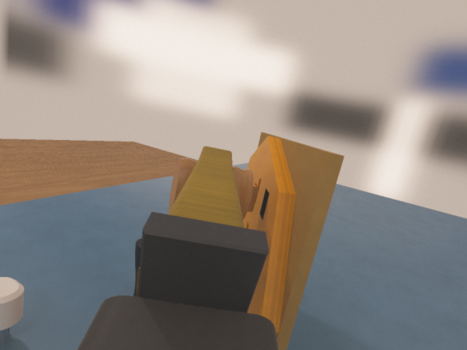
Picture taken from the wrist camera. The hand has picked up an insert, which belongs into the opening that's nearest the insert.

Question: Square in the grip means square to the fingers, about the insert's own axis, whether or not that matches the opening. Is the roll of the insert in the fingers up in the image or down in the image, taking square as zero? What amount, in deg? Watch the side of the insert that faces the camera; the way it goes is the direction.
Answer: 13° up

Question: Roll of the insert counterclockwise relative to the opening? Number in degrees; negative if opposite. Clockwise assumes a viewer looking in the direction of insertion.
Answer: 1

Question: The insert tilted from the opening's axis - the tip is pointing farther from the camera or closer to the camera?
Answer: farther
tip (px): [252, 197]
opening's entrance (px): [264, 204]
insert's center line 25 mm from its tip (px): [218, 192]
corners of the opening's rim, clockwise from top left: [265, 188], [269, 193], [262, 221], [259, 213]
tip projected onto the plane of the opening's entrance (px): [263, 199]
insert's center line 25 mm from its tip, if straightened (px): [216, 190]
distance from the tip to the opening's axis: 6.3 mm
